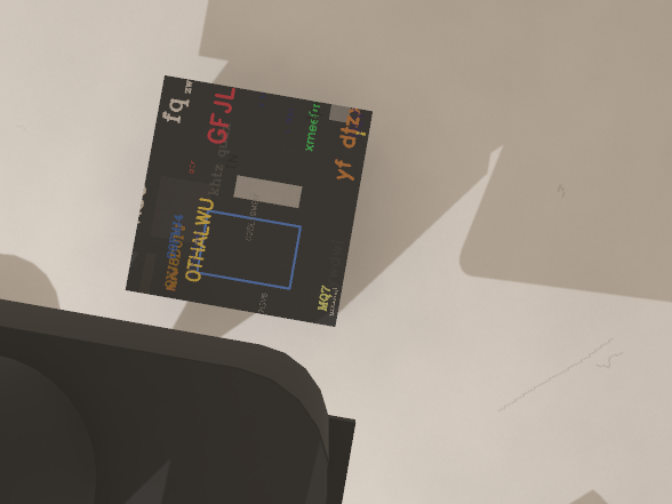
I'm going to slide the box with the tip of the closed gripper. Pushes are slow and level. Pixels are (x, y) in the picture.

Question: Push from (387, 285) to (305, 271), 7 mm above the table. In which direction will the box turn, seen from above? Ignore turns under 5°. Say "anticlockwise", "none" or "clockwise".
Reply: clockwise
